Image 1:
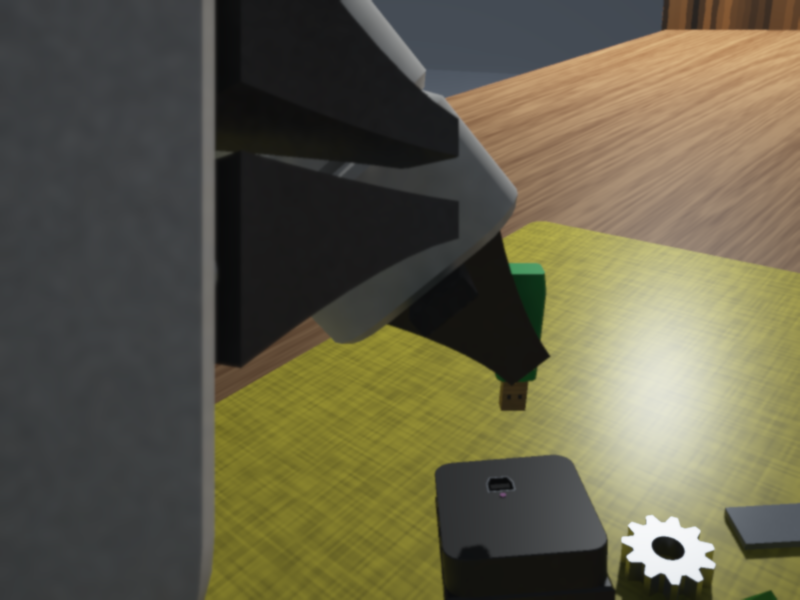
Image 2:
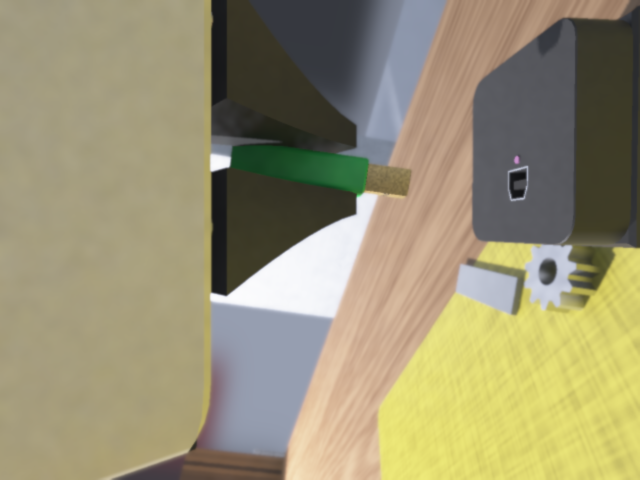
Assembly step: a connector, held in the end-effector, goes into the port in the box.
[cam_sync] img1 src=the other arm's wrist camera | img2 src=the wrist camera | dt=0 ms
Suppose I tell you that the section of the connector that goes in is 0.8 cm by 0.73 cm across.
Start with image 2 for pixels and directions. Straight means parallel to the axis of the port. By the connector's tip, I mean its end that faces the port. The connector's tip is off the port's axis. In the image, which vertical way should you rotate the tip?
Up
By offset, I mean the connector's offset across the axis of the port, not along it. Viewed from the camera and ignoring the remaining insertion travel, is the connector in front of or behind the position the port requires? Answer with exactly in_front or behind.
behind
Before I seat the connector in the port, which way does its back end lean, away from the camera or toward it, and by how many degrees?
Away from the camera, by 7 degrees.
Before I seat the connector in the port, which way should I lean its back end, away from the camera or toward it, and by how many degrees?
Toward the camera, by 7 degrees.
